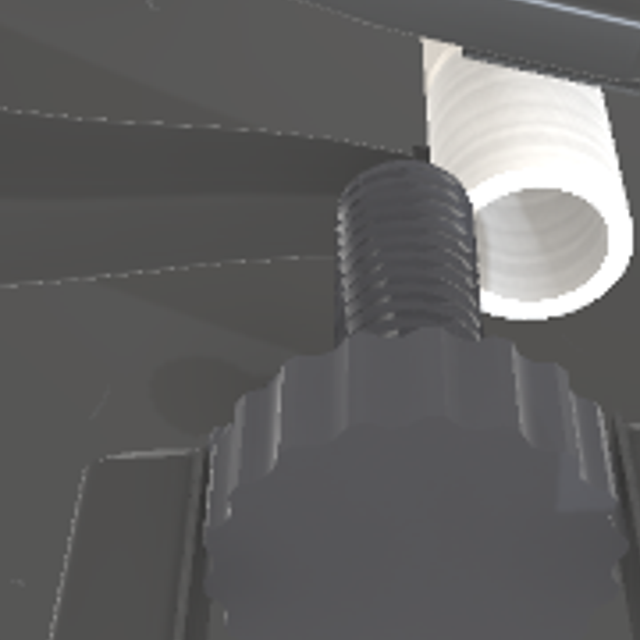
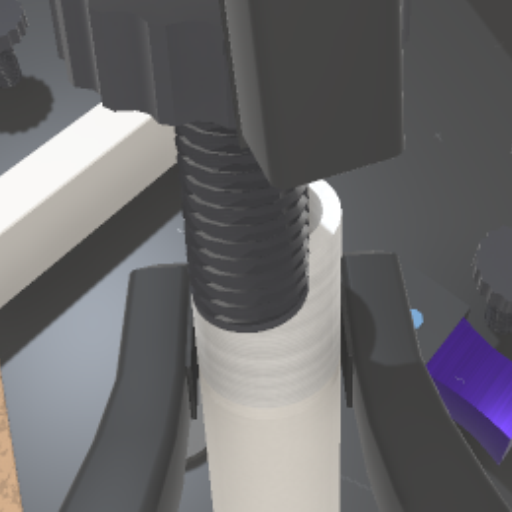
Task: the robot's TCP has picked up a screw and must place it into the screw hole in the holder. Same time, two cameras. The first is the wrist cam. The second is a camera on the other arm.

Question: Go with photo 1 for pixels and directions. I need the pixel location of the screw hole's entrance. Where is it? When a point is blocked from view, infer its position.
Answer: [535, 246]

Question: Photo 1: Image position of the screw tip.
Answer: [404, 209]

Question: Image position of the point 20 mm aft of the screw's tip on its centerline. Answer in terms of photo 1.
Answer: [410, 378]

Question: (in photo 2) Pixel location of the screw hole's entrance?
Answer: [262, 210]

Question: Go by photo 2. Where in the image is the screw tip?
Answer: [250, 290]

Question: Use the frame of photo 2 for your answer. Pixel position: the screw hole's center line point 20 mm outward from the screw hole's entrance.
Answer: [255, 55]

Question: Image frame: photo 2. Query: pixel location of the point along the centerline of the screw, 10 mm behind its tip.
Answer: [246, 212]

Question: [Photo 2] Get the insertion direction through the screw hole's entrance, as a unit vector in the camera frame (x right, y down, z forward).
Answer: [0.01, 0.88, 0.48]

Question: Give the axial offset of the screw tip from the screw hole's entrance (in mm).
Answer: 0.2

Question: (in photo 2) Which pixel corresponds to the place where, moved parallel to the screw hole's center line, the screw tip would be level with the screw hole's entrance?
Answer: [250, 292]

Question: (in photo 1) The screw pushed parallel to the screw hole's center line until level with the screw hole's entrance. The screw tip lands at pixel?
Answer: [404, 208]

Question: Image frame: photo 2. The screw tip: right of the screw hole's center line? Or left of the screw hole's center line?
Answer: Left

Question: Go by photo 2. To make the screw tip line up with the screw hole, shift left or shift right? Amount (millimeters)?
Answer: 1.7 mm right

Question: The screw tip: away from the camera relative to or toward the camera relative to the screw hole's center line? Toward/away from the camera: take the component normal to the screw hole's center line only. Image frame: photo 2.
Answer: Toward

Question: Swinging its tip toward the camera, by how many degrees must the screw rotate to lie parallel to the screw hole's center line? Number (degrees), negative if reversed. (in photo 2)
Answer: 0

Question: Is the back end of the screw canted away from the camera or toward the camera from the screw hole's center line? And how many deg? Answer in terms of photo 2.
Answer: 0°
